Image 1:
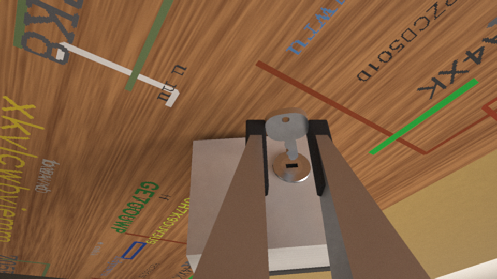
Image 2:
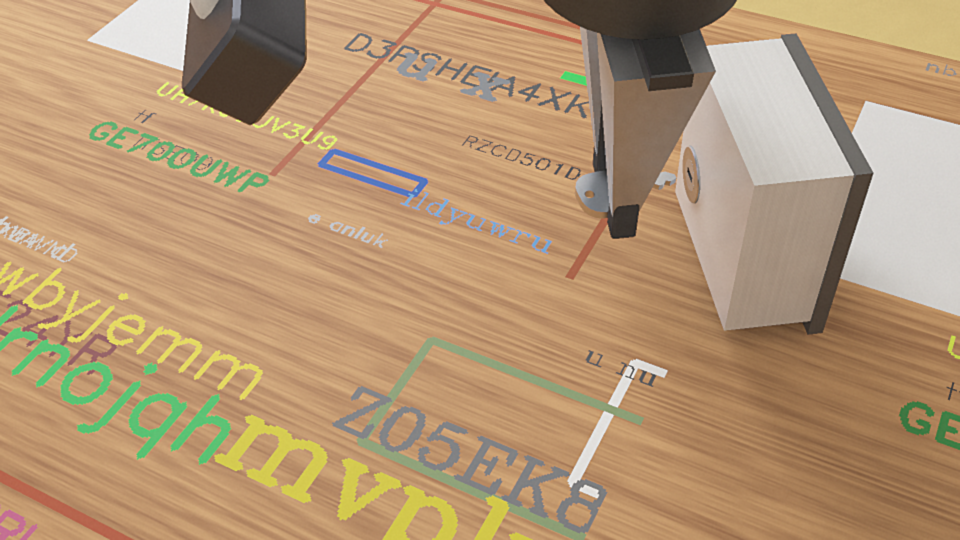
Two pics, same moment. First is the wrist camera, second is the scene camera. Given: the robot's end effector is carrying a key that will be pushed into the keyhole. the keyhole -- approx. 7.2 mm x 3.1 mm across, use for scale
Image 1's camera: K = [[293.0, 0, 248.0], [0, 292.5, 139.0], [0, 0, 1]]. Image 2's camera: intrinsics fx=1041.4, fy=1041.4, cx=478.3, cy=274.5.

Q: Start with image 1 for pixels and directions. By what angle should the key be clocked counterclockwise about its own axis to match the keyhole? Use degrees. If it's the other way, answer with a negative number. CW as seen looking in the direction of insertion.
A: 5
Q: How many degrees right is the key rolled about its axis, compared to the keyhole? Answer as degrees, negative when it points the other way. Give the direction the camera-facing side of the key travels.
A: -5
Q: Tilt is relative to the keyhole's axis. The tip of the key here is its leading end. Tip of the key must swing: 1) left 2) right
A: 1
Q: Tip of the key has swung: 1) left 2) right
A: 2
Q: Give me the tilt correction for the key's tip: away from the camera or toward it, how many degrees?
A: Toward the camera, 7°
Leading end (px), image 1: [292, 158]
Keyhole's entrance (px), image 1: [291, 165]
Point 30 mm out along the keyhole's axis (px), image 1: [298, 131]
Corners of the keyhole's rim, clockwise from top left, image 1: [285, 164], [297, 163], [298, 167], [286, 168]
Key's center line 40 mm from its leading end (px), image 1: [284, 112]
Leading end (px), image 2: [674, 178]
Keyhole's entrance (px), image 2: [689, 174]
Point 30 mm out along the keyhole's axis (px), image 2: [615, 182]
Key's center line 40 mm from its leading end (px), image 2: [582, 199]
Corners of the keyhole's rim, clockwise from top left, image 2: [688, 165], [692, 177], [691, 183], [687, 171]
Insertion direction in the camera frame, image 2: [0.99, -0.11, 0.05]
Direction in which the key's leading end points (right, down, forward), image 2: [0.95, -0.22, 0.24]
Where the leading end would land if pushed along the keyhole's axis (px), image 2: [689, 176]
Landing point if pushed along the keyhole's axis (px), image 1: [291, 164]
